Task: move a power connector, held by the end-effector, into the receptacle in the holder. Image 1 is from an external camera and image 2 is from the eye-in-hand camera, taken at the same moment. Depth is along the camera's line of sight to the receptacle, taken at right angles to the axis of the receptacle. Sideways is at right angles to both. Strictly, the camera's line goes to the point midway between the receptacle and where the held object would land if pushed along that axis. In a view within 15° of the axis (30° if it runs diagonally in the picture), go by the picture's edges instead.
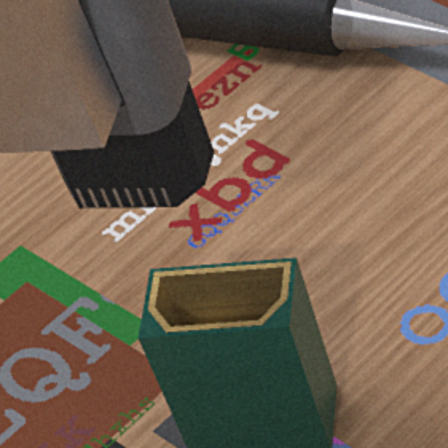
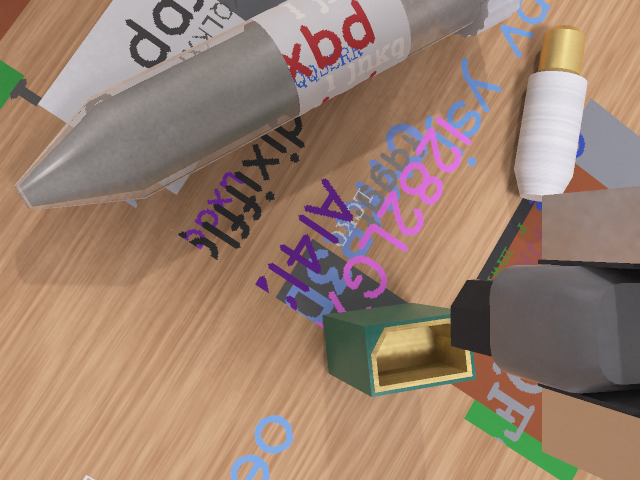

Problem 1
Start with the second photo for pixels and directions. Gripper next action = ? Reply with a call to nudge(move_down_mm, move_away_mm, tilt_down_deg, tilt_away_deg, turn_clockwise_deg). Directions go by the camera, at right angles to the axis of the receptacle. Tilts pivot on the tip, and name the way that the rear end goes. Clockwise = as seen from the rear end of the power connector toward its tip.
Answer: nudge(11.2, 3.3, 0, 0, -6)
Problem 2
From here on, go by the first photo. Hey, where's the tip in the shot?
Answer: (137, 181)
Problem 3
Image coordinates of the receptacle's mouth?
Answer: (218, 297)
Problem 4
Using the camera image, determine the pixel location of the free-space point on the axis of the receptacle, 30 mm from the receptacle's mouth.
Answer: (166, 160)
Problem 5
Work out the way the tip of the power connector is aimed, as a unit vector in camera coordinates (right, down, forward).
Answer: [0.10, 0.59, 0.80]
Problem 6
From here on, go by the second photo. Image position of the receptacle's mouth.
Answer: (421, 353)
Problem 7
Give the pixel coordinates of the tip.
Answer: (504, 311)
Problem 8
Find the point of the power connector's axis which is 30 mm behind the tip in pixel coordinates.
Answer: (623, 327)
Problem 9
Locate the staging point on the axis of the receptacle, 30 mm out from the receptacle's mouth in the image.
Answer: (488, 374)
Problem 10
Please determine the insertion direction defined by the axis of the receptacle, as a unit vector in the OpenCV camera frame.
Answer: [-0.26, 0.02, 0.96]
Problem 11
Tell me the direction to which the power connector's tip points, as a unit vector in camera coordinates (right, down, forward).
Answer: [-0.27, 0.02, 0.96]
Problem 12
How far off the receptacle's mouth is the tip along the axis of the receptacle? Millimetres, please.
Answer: 37.1 mm
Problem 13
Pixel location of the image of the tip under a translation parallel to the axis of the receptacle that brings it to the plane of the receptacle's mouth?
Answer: (418, 299)
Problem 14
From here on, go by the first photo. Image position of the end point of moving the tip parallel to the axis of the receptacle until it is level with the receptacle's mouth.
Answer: (206, 352)
